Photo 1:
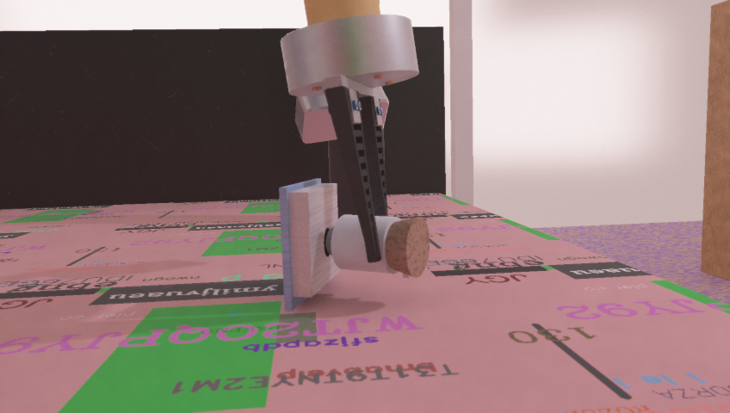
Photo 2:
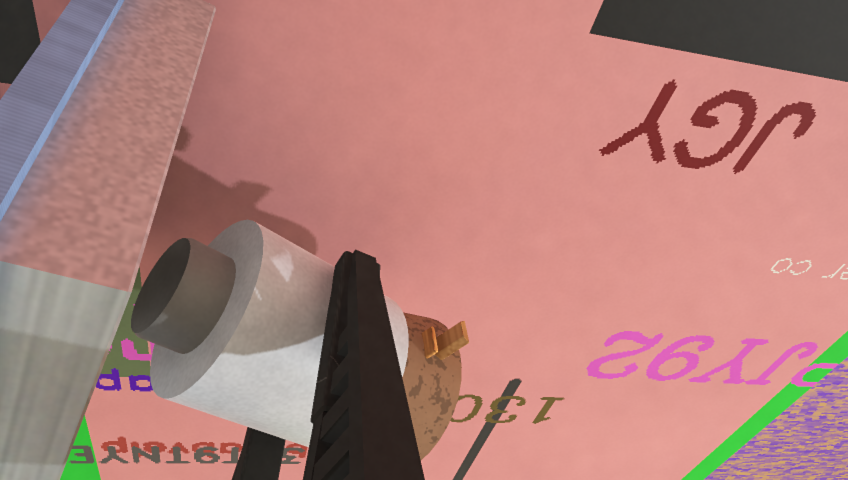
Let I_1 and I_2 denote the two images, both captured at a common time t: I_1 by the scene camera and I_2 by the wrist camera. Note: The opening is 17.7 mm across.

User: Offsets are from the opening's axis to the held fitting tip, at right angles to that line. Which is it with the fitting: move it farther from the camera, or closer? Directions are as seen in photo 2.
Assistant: Move it closer to the camera, 3.9 mm.
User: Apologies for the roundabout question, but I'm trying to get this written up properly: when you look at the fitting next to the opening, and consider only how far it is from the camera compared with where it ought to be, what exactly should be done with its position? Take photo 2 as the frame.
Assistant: Move it closer to the camera
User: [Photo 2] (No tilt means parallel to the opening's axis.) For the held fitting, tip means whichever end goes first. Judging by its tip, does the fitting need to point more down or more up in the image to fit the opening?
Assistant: down
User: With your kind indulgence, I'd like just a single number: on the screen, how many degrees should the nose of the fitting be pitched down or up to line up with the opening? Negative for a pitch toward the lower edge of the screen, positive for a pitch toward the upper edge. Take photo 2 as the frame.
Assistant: -10°
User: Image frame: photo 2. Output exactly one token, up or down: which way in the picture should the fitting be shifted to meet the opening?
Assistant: up
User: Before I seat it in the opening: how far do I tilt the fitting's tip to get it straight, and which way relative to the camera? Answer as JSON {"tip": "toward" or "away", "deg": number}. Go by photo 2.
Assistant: {"tip": "away", "deg": 13}
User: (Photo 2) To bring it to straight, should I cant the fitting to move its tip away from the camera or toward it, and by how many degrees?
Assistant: Tip away from the camera, 13°
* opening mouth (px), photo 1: (327, 242)
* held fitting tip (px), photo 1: (333, 241)
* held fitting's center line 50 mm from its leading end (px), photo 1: (411, 246)
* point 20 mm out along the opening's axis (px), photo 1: (360, 242)
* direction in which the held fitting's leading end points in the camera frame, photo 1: [-0.89, -0.04, 0.45]
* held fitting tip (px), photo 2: (160, 284)
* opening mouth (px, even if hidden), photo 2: (138, 237)
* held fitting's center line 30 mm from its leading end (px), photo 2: (309, 351)
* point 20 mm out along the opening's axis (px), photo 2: (266, 272)
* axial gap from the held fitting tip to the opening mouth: 5.2 mm
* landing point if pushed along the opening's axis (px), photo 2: (125, 275)
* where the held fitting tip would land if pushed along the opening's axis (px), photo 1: (324, 241)
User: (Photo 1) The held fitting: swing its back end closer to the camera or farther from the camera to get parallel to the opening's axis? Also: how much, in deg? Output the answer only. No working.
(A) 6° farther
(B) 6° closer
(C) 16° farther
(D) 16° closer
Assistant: C
